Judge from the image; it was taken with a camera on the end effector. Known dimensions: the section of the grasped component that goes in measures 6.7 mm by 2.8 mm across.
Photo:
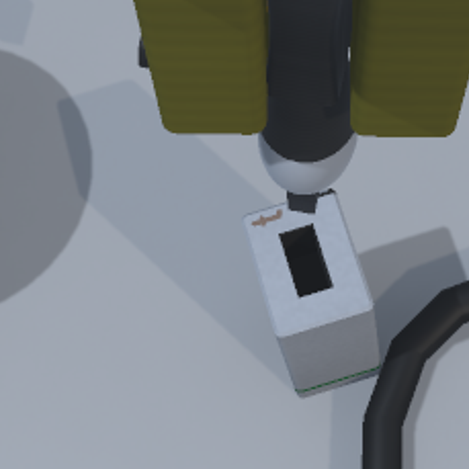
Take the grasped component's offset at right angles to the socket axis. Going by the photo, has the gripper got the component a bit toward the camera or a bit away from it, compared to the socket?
A bit away from the camera, 3.3 mm.
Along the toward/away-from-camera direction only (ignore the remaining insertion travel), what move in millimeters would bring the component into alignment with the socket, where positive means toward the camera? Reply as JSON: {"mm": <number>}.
{"mm": 3.3}
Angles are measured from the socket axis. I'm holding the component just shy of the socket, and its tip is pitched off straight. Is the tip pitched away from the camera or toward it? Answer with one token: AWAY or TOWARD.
AWAY
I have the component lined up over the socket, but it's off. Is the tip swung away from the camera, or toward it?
Away from the camera.
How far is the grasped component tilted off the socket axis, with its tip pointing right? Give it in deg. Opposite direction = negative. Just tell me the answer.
-4
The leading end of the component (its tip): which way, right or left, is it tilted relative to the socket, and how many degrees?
Left, 4°
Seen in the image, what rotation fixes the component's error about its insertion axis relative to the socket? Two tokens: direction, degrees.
anticlockwise 28
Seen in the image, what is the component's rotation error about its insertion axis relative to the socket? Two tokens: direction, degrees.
clockwise 28
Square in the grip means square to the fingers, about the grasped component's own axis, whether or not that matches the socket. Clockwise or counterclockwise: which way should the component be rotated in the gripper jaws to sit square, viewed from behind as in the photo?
Counterclockwise
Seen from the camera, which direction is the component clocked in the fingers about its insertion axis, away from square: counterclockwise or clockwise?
clockwise
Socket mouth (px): [305, 260]
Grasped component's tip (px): [307, 183]
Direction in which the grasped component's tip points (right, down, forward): [0.02, 0.33, 0.94]
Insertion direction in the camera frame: [0.11, 0.37, 0.92]
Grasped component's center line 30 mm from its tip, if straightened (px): [277, 41]
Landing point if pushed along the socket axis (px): [317, 229]
